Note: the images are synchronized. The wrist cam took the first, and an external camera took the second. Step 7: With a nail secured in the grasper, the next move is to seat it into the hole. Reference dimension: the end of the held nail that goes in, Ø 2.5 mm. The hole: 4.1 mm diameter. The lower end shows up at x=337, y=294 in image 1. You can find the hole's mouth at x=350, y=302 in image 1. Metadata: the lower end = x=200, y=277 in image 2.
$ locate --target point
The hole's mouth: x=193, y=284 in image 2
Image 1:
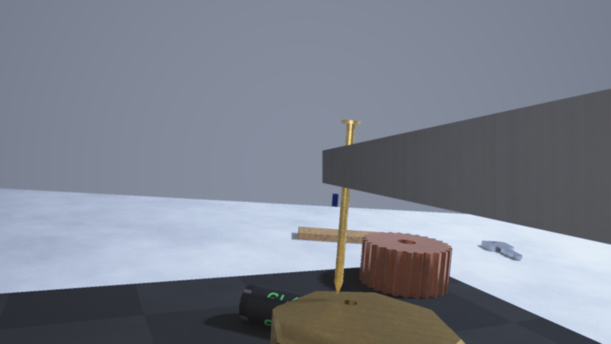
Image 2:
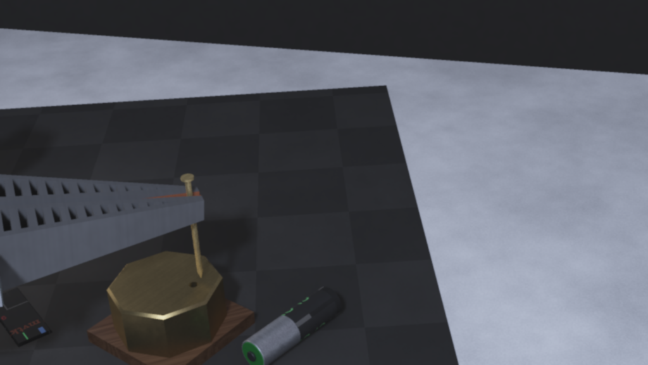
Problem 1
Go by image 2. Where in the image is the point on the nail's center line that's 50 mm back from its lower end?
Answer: x=187, y=179
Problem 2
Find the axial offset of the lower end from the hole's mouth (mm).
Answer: 2 mm
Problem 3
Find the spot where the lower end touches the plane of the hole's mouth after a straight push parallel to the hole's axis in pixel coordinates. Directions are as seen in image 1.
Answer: x=337, y=299
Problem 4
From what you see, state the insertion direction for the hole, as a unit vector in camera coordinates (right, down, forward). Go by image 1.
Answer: [-0.07, 0.99, 0.08]
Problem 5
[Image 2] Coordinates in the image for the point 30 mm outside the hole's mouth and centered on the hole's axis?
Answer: x=185, y=227
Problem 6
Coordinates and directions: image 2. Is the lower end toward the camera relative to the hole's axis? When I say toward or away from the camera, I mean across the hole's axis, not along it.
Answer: No
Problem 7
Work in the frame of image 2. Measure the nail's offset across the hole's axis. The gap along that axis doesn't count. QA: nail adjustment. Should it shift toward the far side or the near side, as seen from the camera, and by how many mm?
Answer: Near side, 2 mm
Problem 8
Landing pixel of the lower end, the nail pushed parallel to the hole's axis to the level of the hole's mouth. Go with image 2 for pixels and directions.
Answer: x=201, y=280
